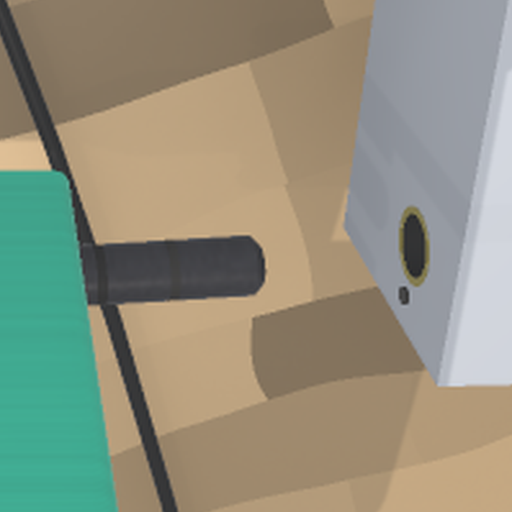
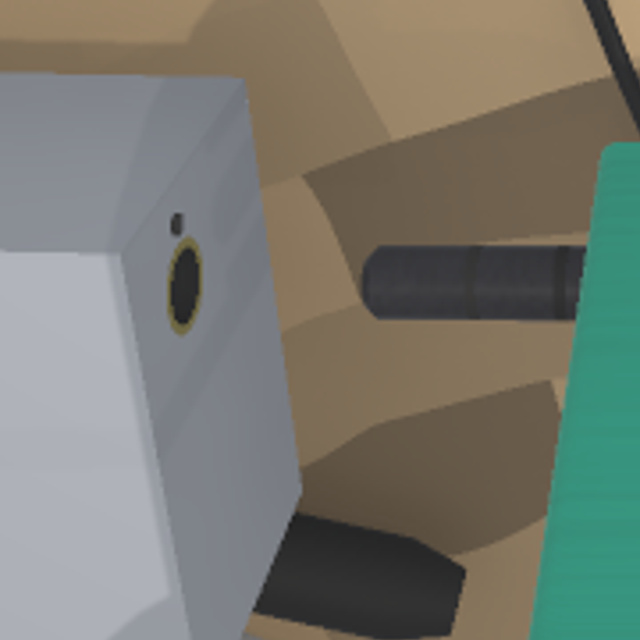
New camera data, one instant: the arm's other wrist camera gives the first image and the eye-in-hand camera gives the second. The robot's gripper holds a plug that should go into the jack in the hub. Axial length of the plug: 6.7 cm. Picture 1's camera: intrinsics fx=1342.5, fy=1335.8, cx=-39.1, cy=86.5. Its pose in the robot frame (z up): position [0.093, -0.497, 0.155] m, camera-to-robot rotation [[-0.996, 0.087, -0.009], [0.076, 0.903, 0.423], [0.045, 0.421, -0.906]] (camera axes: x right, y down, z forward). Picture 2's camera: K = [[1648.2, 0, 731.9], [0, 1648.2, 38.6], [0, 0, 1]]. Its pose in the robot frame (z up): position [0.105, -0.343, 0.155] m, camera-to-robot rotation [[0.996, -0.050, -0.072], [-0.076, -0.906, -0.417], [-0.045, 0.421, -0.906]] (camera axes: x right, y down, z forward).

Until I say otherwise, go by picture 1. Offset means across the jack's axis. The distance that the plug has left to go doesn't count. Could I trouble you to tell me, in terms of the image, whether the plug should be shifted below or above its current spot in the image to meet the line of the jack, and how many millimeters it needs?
Above, 1.6 mm

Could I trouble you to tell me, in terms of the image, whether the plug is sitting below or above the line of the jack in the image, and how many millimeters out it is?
Below, 1.6 mm
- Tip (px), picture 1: x=259, y=264
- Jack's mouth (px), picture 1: x=414, y=245
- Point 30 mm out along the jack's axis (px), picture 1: x=130, y=252
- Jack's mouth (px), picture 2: x=185, y=285
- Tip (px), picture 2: x=368, y=281
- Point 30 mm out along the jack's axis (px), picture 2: x=528, y=294
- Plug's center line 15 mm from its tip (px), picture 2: x=541, y=283
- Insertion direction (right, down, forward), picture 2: [-1.00, -0.02, 0.04]
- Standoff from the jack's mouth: 16.4 mm
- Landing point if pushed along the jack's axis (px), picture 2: x=179, y=277
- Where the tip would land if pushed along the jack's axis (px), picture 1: x=414, y=261
